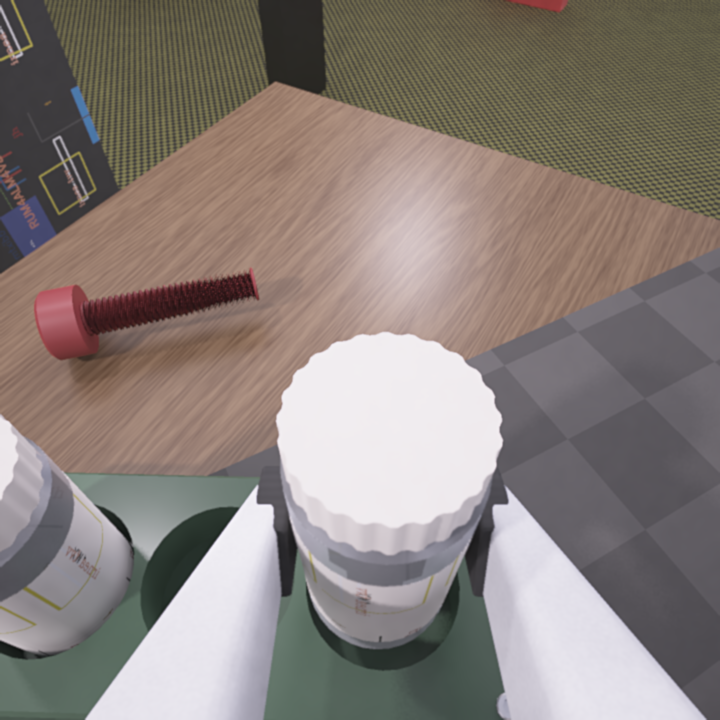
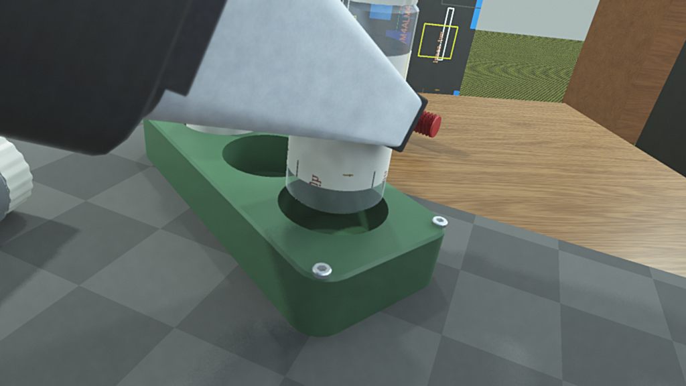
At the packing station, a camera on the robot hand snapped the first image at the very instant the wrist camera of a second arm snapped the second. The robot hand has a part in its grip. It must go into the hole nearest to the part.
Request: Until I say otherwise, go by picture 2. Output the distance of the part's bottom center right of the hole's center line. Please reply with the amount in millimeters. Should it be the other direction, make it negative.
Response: 0
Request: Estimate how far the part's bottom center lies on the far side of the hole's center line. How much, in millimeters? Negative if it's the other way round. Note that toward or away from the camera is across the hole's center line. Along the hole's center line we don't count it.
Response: 2
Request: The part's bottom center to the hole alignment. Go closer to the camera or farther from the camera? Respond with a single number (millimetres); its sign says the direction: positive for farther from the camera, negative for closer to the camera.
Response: -2
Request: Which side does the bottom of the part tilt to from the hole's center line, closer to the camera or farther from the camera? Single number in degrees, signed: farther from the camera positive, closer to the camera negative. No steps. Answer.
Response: 0.0
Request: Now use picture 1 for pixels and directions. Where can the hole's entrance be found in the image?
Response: (382,583)
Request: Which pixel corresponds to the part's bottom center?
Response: (376,574)
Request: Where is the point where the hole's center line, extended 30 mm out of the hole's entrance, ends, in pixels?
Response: (386,549)
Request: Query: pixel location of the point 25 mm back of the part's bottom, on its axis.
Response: (379,544)
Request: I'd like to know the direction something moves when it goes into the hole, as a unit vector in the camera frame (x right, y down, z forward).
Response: [0.00, 0.61, 0.79]
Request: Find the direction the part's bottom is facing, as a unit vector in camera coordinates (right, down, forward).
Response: [0.00, 0.61, 0.79]
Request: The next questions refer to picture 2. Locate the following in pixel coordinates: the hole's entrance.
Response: (333,202)
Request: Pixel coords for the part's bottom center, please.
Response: (334,189)
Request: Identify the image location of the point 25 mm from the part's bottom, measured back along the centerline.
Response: (341,132)
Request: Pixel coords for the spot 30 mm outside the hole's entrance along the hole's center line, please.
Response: (342,134)
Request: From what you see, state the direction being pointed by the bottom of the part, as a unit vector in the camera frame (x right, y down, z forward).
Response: [-0.12, 0.86, 0.50]
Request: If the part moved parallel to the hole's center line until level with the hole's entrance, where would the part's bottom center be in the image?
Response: (332,199)
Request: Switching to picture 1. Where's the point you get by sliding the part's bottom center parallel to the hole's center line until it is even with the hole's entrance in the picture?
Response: (376,579)
